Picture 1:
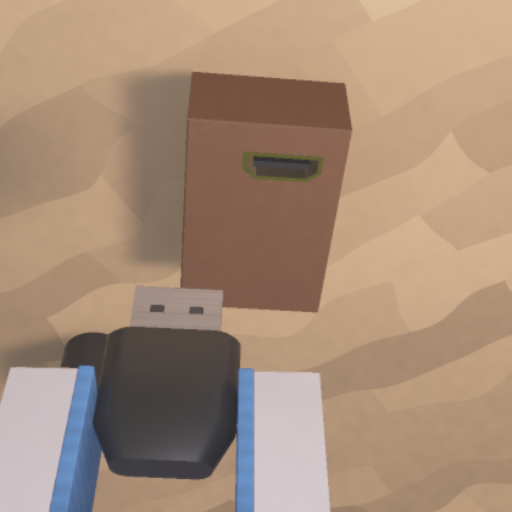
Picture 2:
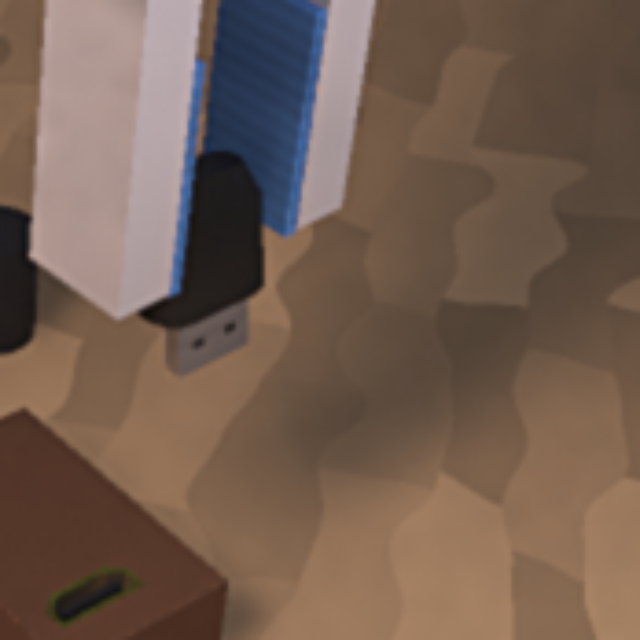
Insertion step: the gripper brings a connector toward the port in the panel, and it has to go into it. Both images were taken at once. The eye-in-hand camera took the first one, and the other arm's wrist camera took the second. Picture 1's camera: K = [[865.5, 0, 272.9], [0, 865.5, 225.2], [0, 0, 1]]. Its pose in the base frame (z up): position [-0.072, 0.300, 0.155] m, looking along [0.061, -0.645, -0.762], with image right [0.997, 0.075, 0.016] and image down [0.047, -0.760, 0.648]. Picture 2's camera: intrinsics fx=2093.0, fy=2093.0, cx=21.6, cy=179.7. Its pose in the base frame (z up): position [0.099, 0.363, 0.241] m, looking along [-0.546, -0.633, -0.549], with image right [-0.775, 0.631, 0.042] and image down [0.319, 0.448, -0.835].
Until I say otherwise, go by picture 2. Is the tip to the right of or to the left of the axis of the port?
right
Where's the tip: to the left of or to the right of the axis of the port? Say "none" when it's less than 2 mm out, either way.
right
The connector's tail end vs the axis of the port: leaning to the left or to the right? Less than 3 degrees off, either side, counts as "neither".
left
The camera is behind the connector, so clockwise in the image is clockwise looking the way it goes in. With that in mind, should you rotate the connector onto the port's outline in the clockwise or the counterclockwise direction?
Rotate it in the clockwise direction.
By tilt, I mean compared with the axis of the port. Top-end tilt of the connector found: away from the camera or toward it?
The top end is tilted 9° away from the camera.
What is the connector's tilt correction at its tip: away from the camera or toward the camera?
The tip needs 9° away from the camera.
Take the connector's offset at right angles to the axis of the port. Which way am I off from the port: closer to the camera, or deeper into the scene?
Deeper into the scene.
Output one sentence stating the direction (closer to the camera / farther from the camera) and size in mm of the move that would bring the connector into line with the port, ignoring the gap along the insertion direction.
Move it 12 mm closer to the camera.
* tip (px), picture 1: (179, 294)
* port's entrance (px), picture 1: (282, 167)
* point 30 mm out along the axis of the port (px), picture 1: (286, 272)
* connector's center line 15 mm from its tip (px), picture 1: (170, 377)
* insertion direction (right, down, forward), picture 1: [-0.02, -0.65, 0.76]
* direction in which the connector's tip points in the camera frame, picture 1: [0.03, -0.78, 0.62]
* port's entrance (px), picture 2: (90, 593)
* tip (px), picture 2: (203, 356)
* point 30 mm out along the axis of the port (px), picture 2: (103, 440)
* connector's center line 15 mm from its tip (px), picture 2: (200, 263)
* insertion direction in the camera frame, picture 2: [-0.04, 0.84, 0.55]
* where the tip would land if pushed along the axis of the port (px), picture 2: (181, 548)
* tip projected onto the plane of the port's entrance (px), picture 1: (192, 158)
